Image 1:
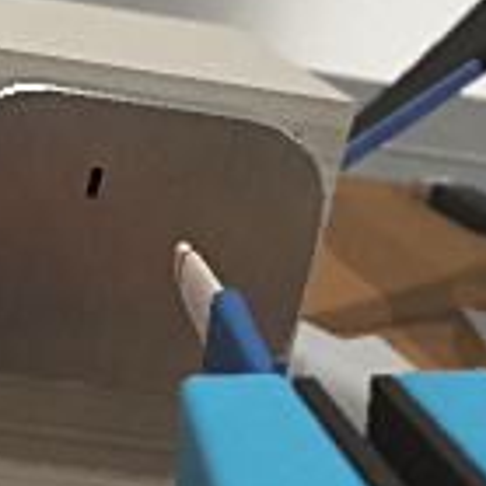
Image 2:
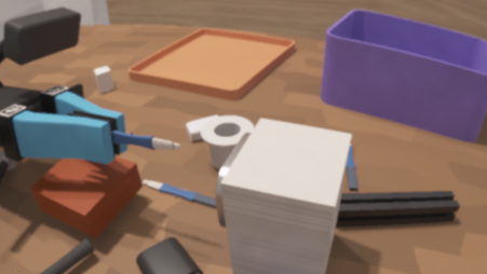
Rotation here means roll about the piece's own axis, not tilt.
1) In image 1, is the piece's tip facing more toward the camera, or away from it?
Away
